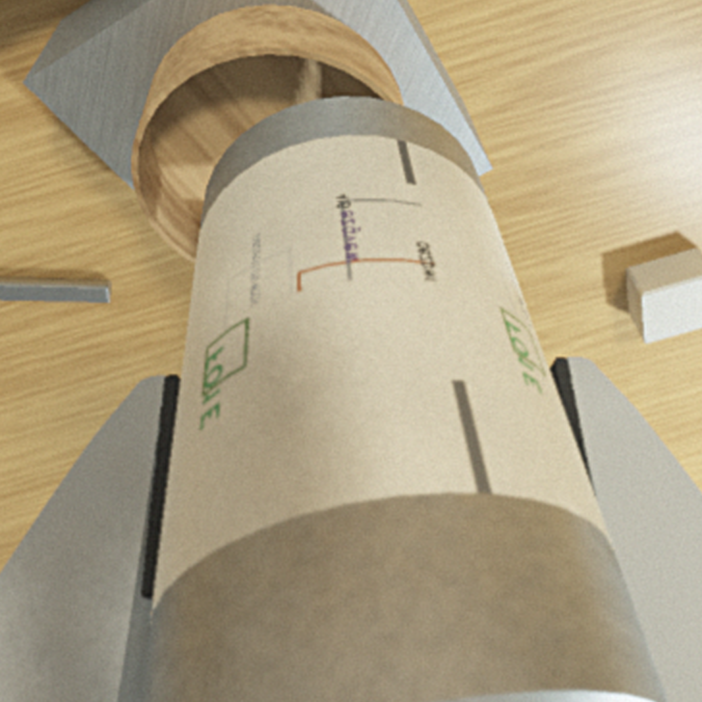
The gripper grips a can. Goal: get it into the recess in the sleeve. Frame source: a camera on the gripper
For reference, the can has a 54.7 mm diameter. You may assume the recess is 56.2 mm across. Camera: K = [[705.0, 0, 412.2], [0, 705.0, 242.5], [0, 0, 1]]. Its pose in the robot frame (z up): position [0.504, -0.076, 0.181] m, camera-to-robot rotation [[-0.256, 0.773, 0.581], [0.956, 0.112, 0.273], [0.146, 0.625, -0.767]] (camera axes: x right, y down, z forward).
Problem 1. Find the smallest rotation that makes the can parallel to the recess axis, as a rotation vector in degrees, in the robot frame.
[0, -2, 0]

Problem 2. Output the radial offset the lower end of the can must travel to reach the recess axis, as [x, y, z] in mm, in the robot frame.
[2.1, -12.7, 0.0]

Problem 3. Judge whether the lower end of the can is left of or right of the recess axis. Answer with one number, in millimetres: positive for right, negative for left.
12.8

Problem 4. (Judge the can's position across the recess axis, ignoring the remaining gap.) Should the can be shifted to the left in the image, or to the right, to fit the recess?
It should be shifted to the left.

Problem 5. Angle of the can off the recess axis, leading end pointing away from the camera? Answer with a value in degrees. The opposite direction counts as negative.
-2

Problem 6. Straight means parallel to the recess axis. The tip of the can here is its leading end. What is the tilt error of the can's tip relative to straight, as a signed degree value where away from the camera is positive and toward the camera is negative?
-2°

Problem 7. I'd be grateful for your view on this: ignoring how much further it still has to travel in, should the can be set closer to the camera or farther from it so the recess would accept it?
closer

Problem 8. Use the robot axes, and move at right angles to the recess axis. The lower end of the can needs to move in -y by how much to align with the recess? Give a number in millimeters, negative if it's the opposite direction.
12.7
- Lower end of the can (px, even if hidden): (345, 213)
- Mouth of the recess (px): (280, 181)
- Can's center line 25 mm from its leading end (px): (356, 303)
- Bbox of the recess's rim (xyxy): [138, 55, 412, 281]
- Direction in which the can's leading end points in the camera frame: [-0.14, -0.66, 0.74]
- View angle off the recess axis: 34°
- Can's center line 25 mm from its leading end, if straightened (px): (356, 298)
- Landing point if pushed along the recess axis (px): (341, 181)
